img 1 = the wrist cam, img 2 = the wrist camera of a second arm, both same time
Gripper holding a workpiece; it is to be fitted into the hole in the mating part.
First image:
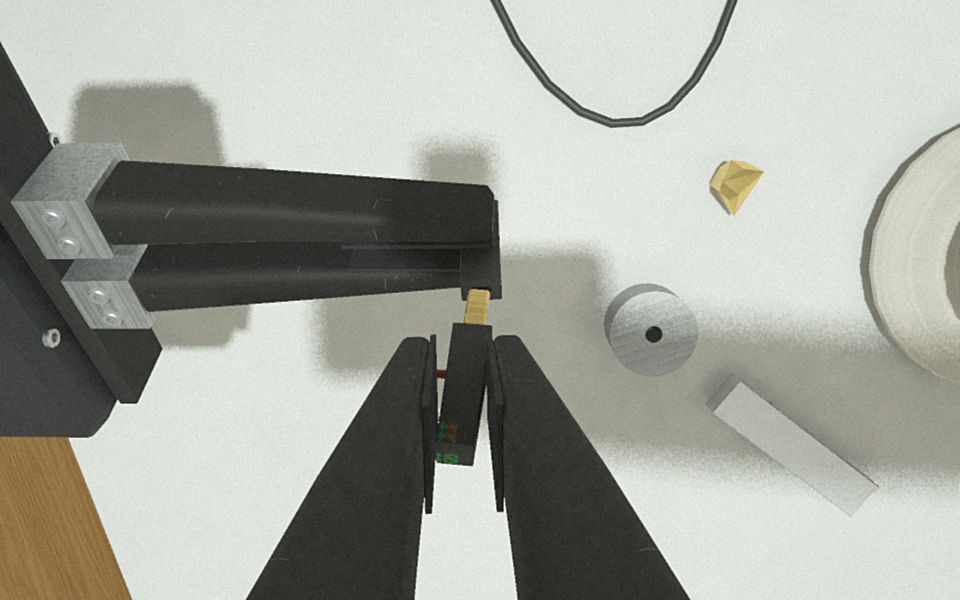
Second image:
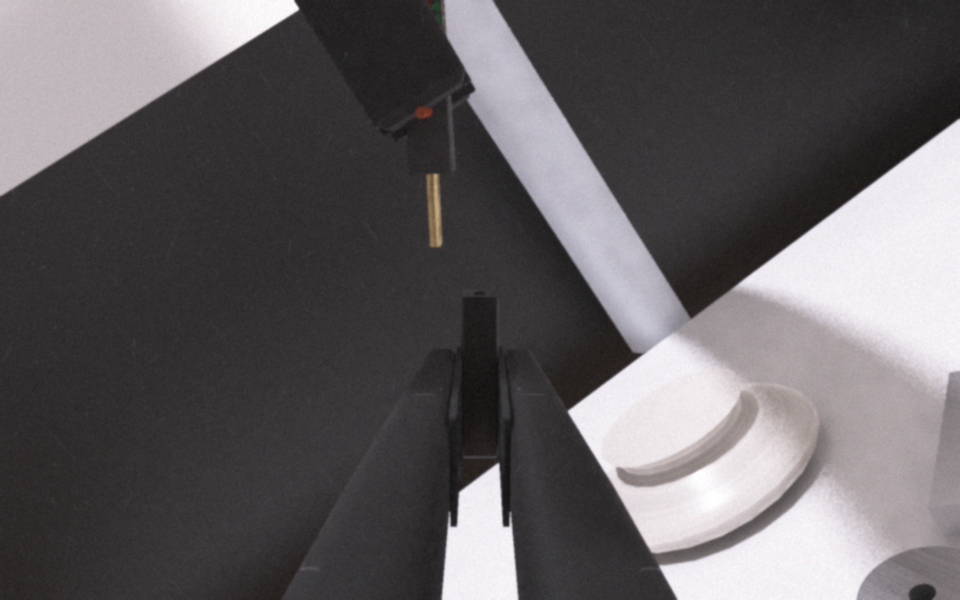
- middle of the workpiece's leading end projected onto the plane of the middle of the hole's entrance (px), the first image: [479, 264]

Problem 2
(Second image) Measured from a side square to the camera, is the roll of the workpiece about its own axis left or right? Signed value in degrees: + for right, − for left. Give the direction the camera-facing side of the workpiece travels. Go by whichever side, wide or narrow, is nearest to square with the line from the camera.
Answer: -7
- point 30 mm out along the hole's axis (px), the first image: [482, 398]

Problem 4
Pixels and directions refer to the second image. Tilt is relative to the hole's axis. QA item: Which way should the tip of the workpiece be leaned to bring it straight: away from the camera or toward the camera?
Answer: The tip should be leaned 6° toward the camera.
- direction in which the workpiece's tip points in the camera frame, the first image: [0.10, -0.69, 0.72]
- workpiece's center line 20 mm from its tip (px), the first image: [468, 365]
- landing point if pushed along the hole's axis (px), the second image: [436, 293]
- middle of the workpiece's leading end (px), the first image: [479, 292]
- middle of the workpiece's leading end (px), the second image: [436, 244]

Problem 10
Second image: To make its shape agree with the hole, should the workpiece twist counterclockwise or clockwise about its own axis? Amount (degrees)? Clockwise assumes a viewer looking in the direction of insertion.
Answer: 3° counterclockwise

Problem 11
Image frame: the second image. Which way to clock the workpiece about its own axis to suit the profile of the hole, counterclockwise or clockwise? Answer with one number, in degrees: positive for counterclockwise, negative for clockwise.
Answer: 3
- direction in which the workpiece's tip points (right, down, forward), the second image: [0.03, 0.96, 0.27]
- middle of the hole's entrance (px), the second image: [479, 293]
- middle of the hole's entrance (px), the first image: [481, 290]
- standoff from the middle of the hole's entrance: 9 mm
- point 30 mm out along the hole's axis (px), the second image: [479, 119]

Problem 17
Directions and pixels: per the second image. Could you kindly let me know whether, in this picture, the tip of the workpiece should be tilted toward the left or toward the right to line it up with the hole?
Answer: The tip should be tilted toward the left.

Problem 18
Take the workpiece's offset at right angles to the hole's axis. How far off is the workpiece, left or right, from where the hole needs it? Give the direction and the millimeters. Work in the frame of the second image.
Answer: 8 mm left

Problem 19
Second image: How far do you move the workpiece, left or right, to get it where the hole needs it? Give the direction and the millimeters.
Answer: 8 mm right

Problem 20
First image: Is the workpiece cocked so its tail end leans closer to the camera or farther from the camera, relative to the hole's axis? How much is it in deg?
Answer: 2° closer

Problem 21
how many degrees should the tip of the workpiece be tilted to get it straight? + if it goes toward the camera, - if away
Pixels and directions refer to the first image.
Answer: +2°
